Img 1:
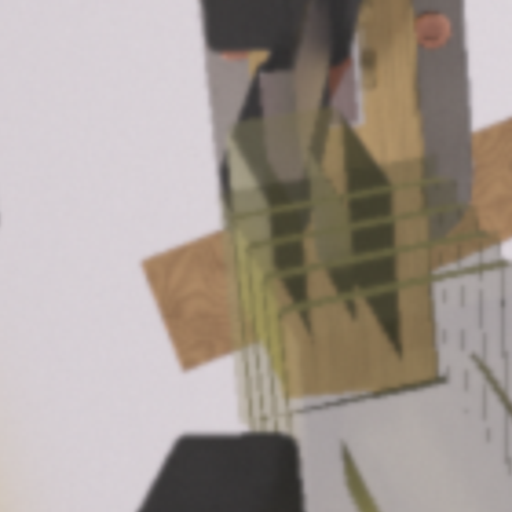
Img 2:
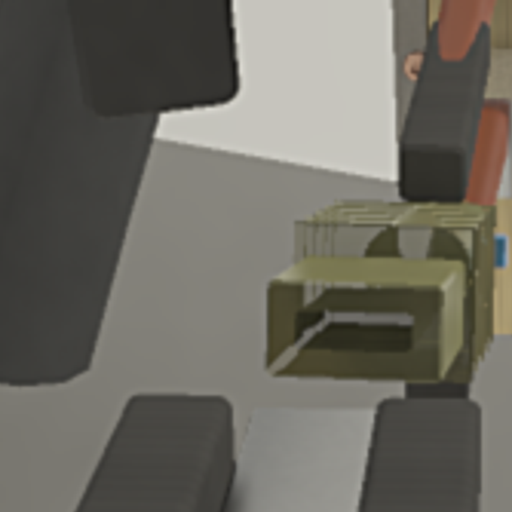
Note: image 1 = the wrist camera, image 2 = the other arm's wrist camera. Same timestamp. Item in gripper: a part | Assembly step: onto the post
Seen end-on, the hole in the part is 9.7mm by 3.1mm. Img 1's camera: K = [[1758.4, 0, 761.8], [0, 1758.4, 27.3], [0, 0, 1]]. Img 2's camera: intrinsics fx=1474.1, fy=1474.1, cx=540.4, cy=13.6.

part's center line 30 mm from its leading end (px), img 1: [412, 417]
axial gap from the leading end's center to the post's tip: 16.7 mm

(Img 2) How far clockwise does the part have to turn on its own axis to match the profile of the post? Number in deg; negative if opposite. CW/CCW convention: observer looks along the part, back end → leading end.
-0.4
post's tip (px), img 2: [319, 425]
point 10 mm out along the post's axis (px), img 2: [337, 351]
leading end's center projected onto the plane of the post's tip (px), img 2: [326, 450]
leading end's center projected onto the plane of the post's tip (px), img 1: [308, 130]
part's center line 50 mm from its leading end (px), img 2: [441, 242]

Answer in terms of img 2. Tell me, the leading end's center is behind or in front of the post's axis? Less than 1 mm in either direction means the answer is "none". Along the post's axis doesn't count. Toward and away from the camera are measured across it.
behind
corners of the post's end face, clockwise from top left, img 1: [259, 73], [293, 71], [303, 179], [269, 182]
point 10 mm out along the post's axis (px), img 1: [269, 170]
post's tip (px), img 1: [281, 127]
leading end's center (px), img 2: [353, 332]

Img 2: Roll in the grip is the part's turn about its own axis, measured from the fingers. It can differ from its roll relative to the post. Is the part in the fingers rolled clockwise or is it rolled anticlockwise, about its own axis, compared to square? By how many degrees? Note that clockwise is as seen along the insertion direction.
clockwise, 1.6 degrees

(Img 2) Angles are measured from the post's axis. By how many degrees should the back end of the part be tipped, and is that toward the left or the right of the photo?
8.8°, toward the left.

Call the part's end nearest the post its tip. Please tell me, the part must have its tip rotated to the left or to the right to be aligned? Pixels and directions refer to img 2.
To the right.
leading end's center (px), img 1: [290, 206]

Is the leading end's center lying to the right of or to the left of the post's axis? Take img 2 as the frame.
right

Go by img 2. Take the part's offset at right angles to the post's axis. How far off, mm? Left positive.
-0.9 mm

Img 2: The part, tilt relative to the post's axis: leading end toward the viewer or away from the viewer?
toward

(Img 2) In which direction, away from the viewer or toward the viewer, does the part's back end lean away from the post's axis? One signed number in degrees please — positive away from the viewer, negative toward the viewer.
16.2
